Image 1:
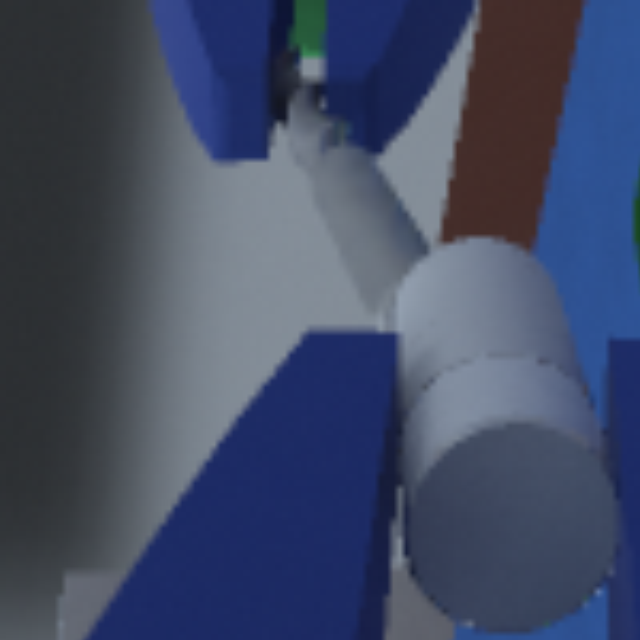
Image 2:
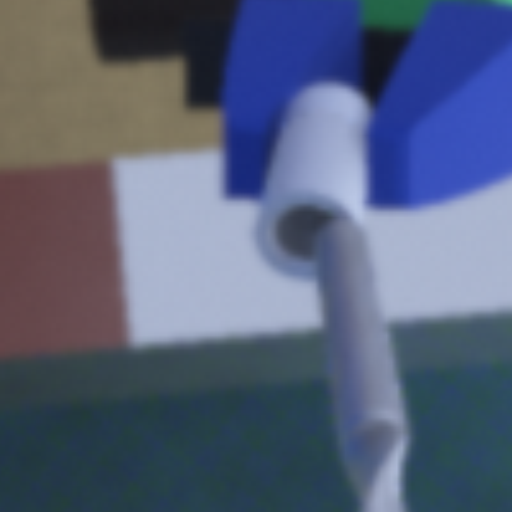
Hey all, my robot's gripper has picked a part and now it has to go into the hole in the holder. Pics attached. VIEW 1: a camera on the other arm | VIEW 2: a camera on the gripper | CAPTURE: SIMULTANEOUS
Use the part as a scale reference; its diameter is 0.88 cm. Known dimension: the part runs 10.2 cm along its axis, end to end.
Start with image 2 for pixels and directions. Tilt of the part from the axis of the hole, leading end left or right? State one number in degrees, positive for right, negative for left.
-10
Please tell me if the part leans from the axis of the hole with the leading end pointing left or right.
left
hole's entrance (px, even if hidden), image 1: (477, 321)
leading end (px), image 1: (421, 319)
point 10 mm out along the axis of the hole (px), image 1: (470, 282)
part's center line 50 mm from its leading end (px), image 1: (337, 167)
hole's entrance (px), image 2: (306, 236)
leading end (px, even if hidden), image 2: (340, 240)
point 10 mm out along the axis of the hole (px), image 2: (299, 273)
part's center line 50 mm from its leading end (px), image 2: (377, 465)
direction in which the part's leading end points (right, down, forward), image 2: [-0.17, -0.45, 0.88]
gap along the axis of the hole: 0.8 mm
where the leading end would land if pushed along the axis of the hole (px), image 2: (340, 237)
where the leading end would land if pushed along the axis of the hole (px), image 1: (422, 322)
